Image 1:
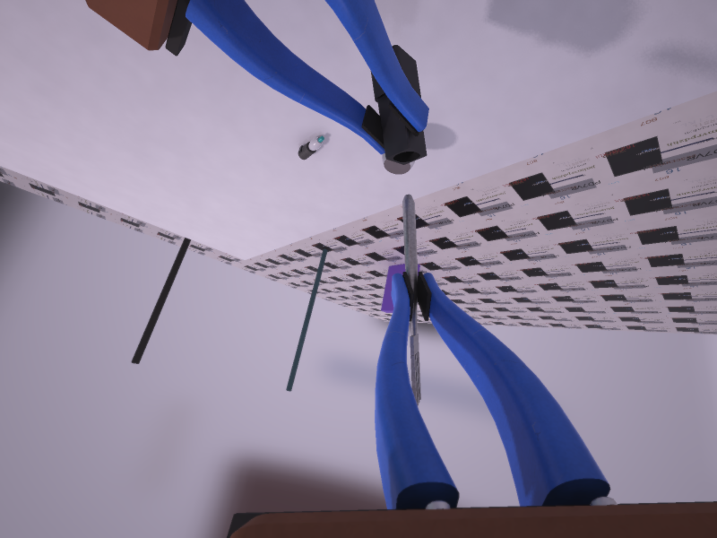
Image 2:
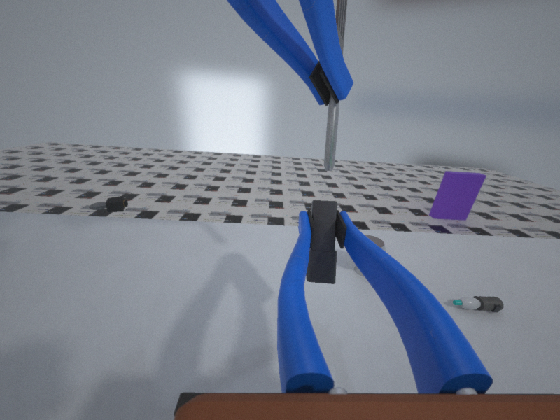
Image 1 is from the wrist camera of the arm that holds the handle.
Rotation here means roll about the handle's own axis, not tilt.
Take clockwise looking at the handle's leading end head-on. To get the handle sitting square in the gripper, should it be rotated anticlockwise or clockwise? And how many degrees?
20 deg anticlockwise
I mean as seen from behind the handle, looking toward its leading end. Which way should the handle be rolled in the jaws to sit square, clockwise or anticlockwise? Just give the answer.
Clockwise
